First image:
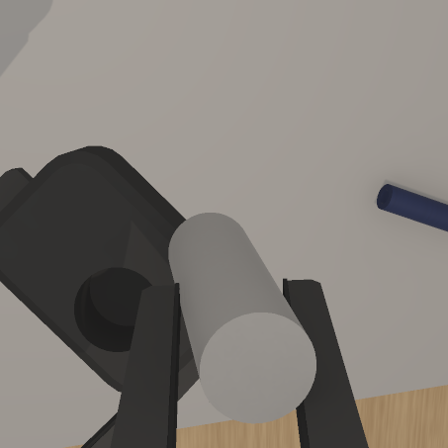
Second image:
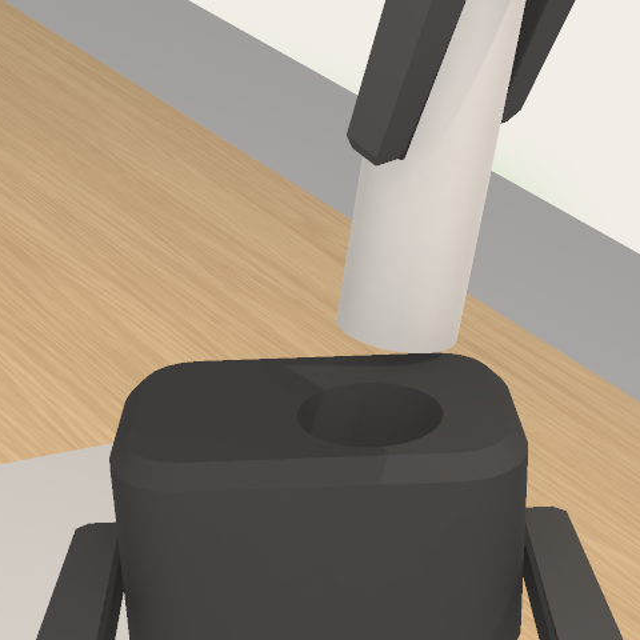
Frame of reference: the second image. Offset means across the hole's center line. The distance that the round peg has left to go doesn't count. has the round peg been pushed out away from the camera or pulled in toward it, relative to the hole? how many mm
pushed out away from the camera, 19.9 mm

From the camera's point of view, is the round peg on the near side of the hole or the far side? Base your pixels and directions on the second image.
The far side.

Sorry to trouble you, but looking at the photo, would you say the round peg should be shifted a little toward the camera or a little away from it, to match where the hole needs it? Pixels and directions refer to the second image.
toward

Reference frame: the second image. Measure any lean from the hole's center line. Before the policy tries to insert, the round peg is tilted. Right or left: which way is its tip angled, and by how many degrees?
Left, 10 degrees

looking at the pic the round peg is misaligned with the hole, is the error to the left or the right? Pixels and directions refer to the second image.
to the right

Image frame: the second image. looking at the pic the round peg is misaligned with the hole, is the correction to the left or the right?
to the left

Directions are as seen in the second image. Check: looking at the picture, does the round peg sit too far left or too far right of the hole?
Too far right
